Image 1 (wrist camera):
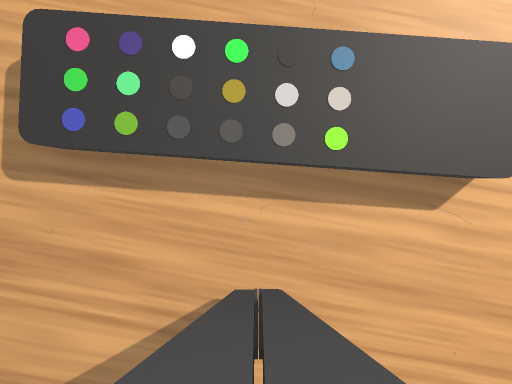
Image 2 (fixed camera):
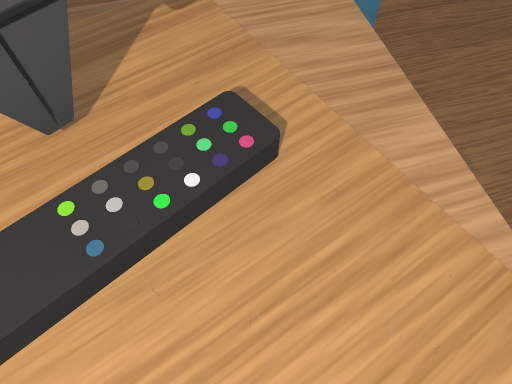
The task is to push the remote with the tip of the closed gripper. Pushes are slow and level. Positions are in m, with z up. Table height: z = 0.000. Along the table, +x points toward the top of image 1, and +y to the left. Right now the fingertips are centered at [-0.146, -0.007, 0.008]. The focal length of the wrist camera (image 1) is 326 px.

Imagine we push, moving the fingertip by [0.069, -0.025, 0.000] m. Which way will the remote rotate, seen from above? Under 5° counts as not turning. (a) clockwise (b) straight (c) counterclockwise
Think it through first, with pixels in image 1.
The push goes from [258, 294] to [333, 87].
In image 1, it goes mostly up.
The center of mass is at [272, 100].
The push's line passes right of the center of mass.
Pushing up, right of the center of mass, turns it counterclockwise.
Answer: c

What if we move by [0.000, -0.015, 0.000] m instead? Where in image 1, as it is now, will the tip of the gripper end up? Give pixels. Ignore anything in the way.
[303, 294]

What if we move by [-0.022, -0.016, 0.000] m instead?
[305, 358]

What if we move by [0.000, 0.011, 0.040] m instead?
[204, 360]

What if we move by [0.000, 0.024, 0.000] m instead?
[187, 293]
